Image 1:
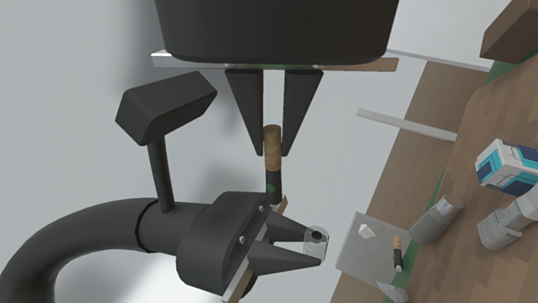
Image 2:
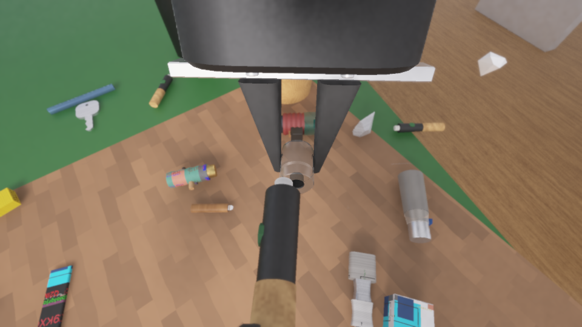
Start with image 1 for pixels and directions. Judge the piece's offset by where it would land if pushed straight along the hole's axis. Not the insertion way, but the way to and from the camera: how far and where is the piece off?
3.5 mm too far from the camera
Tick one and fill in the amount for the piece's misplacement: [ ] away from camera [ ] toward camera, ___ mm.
Away from camera, 3.5 mm
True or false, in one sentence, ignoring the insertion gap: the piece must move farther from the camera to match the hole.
False, it must not move farther from the camera.
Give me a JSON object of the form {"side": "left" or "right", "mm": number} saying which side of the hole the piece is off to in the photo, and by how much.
{"side": "left", "mm": 30.9}
